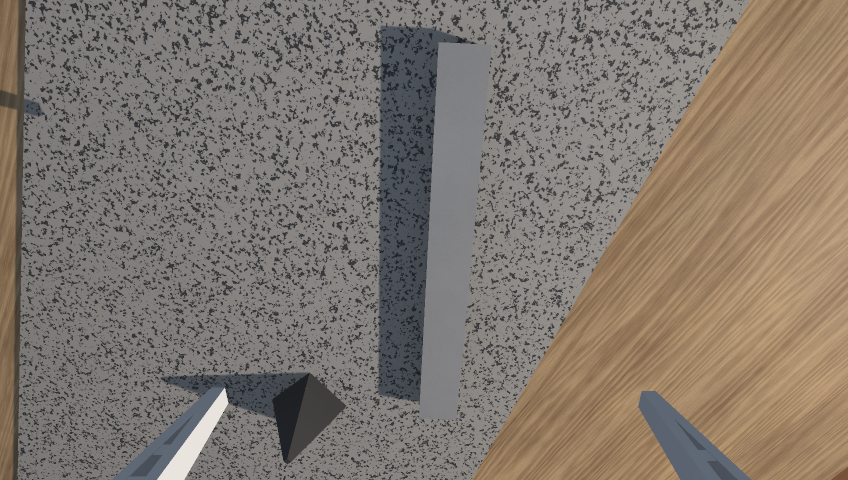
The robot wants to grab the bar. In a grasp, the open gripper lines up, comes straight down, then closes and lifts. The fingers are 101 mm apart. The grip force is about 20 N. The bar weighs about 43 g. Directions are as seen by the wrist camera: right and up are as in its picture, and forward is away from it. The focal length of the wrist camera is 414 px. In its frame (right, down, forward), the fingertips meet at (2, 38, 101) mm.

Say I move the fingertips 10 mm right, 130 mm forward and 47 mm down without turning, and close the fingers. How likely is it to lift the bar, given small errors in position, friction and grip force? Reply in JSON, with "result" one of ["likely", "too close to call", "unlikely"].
{"result": "likely"}

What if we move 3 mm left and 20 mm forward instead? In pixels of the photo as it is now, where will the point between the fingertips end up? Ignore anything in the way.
(420, 371)

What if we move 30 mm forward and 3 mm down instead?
(429, 372)

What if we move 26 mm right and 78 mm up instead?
(535, 76)

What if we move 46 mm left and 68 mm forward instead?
(316, 333)
